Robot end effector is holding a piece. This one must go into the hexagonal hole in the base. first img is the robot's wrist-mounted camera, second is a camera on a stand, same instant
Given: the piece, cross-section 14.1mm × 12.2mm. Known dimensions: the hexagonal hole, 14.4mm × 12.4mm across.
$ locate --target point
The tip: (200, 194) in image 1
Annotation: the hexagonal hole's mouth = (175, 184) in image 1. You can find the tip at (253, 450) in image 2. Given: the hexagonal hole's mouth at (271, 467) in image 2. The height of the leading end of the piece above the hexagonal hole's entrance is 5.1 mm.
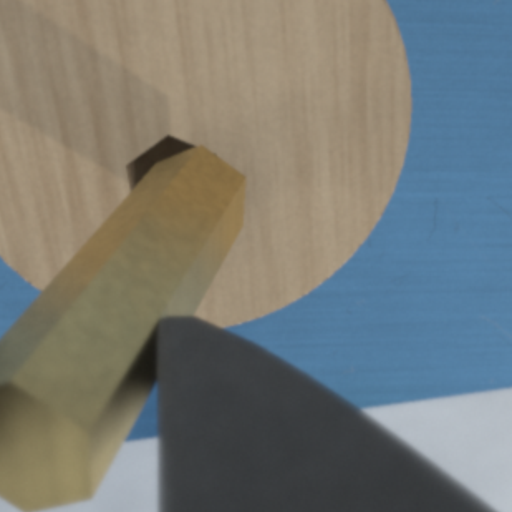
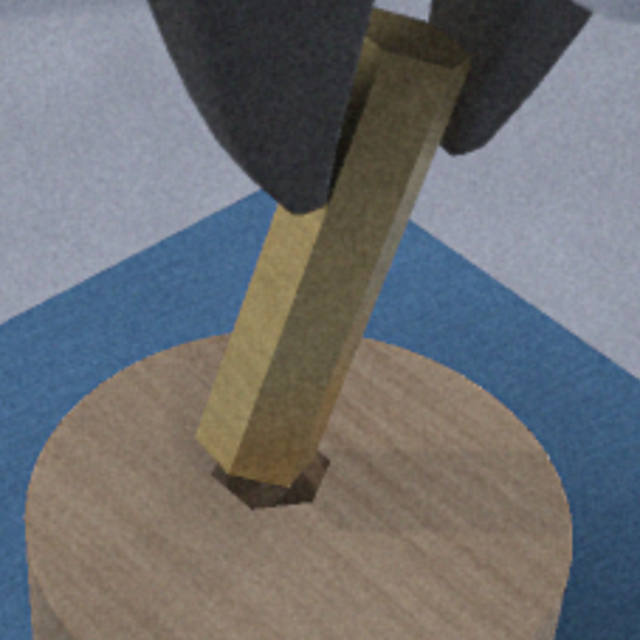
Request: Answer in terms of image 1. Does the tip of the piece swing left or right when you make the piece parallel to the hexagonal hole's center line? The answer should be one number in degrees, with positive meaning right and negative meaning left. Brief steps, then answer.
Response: Tip at (200, 194)
50 mm back along its center line: (26, 440)
If it were straight, that would be at (239, 443)
The difference has a component of 214.5 px left
At about 12.52 px/mm, that's 214.5 / 12.52 = 17.1 mm
Its tail end leans asin(17.1 / 50) = 20° that way, so its tip points right
=> -20
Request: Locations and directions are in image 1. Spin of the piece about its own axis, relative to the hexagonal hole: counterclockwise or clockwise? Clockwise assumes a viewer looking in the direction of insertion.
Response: clockwise
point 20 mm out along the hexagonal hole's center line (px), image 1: (181, 250)
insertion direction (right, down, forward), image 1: [-0.11, -0.49, 0.86]
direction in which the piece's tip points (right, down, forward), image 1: [0.23, -0.49, 0.84]
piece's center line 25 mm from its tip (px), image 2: (324, 262)
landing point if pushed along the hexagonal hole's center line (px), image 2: (252, 481)
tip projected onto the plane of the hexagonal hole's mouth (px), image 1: (197, 180)
